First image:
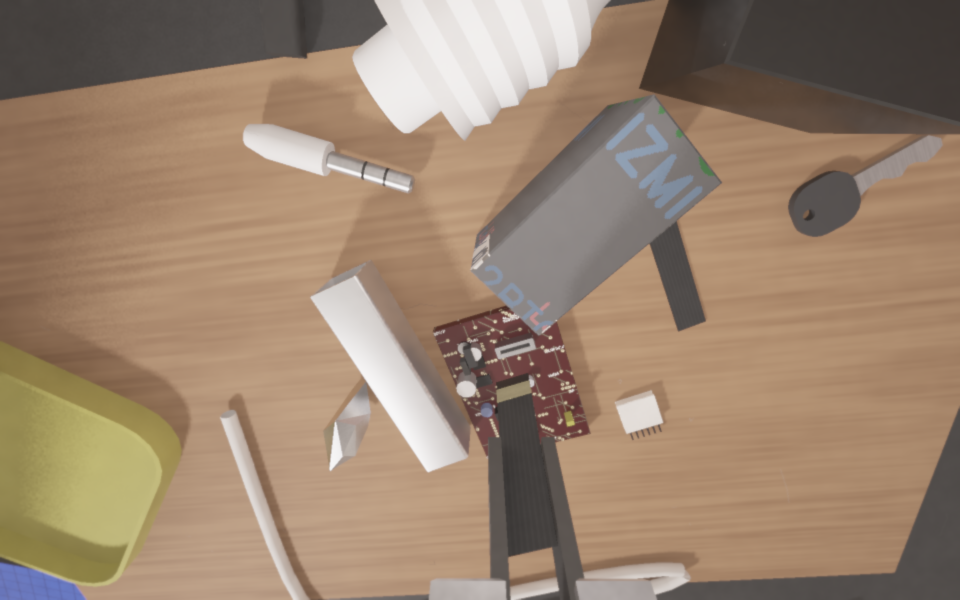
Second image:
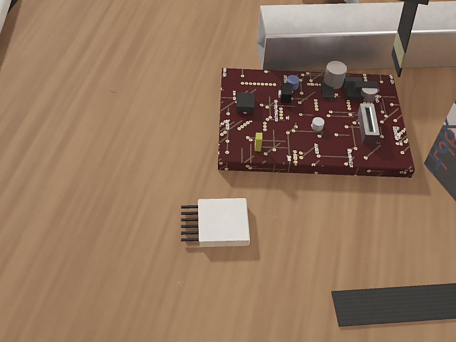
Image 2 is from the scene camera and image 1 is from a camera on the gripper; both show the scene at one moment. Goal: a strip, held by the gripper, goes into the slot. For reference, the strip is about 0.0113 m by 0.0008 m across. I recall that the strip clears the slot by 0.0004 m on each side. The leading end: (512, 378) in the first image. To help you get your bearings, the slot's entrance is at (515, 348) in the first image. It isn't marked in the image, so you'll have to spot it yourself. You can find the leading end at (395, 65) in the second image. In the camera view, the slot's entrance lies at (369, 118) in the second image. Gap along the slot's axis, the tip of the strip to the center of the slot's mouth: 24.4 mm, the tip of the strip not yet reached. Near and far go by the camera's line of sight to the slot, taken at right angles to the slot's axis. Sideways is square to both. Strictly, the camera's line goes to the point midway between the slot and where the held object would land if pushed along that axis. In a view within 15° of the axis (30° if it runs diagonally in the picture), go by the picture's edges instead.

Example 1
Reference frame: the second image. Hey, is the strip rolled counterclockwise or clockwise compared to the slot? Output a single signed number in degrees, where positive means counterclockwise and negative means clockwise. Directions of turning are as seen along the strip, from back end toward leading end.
+2
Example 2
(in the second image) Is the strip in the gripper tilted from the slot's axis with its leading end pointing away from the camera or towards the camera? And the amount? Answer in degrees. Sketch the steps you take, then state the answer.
Leading end at (395, 65)
20 mm back along its center line: (407, 15)
If it were straight, that would be at (413, 15)
The difference has a component of 1.4 px towards the camera
At about 1.96 px/mm, that's 1.4 / 1.96 = 0.7 mm
Its back end leans asin(0.7 / 20) = 2° that way, so its leading end points away from the camera
So: 2° away
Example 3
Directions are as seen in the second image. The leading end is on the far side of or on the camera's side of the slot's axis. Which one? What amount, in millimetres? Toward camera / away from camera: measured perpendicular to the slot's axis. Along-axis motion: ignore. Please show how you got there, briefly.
The second image: leading end at (395, 65), slot at (369, 118)
The first image: leading end at (512, 378), slot at (515, 348)
Let g be the gap along the axis, d the offset away from the second image's camera, and s the offset to the right in the second image
s ≈ 2.3 mm
In the second image it looks 19.1 mm out along the axis: 0.72 g + 0.7 d - 0.01 s = 19.1
In the first image it looks -1.9 mm across the axis (right is positive): -0.99 d + 0.16 s = -1.9
Solving: g = 24.3 mm, d = 2.3 mm
So: 2.3 mm to the far side
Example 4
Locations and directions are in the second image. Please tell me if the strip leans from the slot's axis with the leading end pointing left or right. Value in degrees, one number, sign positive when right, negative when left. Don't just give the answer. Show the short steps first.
Leading end at (395, 65)
20 mm back along its center line: (407, 15)
If it were straight, that would be at (413, 15)
The difference has a component of 5.4 px left
At about 3.39 px/mm, that's 5.4 / 3.39 = 1.6 mm
Its back end leans asin(1.6 / 20) = 5° that way, so its leading end points right
So: +5
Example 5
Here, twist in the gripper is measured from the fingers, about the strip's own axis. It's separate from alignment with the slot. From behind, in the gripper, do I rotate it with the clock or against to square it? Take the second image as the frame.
with
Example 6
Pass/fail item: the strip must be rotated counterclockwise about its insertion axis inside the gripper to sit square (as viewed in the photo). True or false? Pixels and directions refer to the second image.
False
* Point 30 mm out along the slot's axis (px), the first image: (519, 394)
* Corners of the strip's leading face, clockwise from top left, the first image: (496, 382), (527, 372), (528, 374), (496, 384)
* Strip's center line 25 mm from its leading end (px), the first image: (518, 434)
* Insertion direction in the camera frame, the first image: [0.03, -0.38, 0.92]
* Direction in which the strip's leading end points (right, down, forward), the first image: [0.00, -0.46, 0.89]
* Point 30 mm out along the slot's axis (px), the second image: (391, 54)
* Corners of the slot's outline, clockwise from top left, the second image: (365, 106), (369, 107), (374, 131), (369, 131)
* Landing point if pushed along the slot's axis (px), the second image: (377, 116)
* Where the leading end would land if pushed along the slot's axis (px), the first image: (509, 343)
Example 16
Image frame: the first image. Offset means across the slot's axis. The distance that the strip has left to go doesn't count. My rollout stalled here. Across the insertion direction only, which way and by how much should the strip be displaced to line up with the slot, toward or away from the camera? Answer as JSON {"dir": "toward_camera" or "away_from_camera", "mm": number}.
{"dir": "away_from_camera", "mm": 2.6}
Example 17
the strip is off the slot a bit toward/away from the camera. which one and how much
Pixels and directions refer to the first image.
toward, 2.6 mm
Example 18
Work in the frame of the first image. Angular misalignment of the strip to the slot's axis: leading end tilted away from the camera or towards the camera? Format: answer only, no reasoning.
Towards
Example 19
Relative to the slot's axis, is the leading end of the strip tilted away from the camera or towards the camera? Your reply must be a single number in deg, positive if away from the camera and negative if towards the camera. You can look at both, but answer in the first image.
-5
